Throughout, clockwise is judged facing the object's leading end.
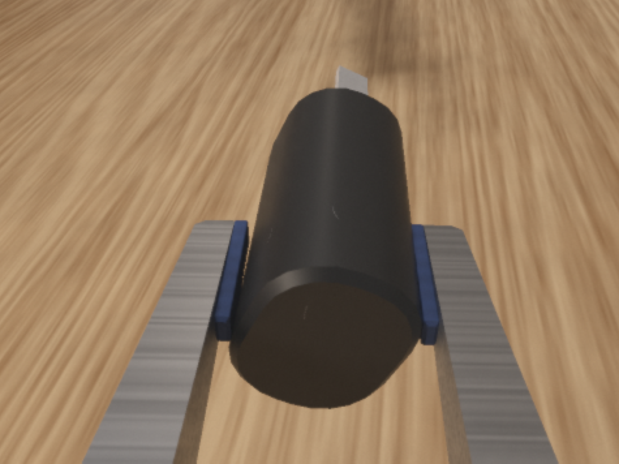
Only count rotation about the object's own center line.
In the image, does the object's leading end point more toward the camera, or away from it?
away
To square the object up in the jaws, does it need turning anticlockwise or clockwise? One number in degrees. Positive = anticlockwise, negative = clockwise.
-24.7
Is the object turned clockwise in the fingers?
no
